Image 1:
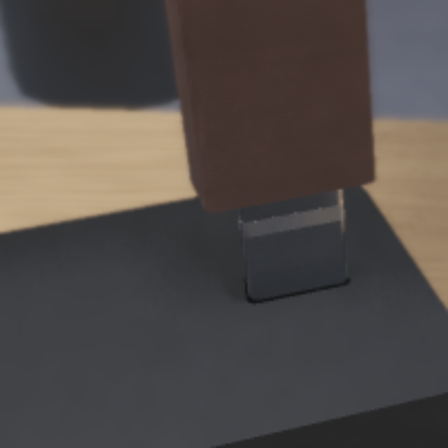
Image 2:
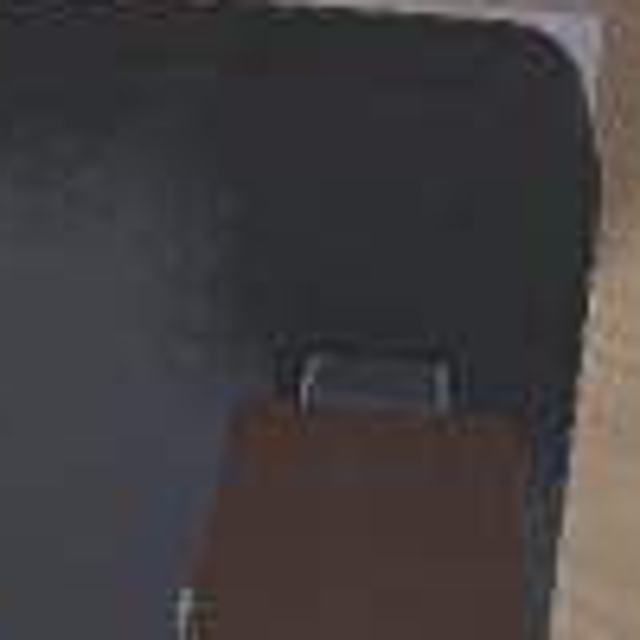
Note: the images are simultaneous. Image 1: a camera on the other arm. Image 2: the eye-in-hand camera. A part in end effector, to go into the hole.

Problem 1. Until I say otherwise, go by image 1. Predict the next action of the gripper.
It's lined up and straight, so slide it straight in.
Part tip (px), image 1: (293, 278)
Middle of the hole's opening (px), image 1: (293, 279)
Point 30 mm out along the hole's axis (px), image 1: (268, 21)
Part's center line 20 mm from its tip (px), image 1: (277, 113)
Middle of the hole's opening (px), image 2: (376, 392)
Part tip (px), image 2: (376, 393)
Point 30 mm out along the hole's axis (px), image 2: (362, 584)
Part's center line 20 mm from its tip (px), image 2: (367, 514)
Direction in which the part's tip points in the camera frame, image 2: [0.03, -0.49, 0.87]
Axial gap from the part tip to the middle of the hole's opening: 0 mm
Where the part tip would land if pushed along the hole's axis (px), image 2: (376, 392)
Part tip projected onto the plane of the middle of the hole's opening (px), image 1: (293, 279)

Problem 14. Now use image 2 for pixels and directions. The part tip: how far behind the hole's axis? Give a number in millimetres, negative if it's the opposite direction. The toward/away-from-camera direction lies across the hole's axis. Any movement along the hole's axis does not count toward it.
0
